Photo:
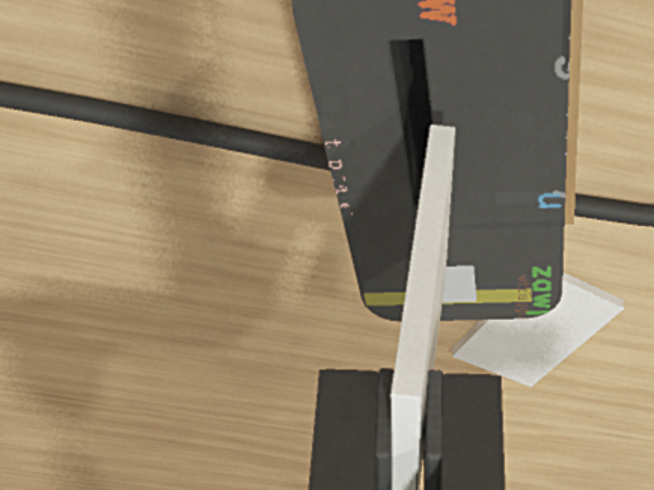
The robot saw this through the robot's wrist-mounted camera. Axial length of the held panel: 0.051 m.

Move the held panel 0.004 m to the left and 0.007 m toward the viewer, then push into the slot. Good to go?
No. Tilt the held panel's back end 3 deg to the right, pivoting on its leading end. Twist it 7 deg anticlockwise, as seen from its back end. Then make that move, and slide it straight in.
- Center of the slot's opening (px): (417, 131)
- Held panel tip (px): (438, 204)
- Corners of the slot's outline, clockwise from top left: (389, 42), (422, 40), (442, 206), (413, 206)
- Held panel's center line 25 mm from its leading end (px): (423, 320)
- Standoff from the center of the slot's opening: 0.009 m
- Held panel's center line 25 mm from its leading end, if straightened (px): (433, 323)
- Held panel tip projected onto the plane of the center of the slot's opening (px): (440, 164)
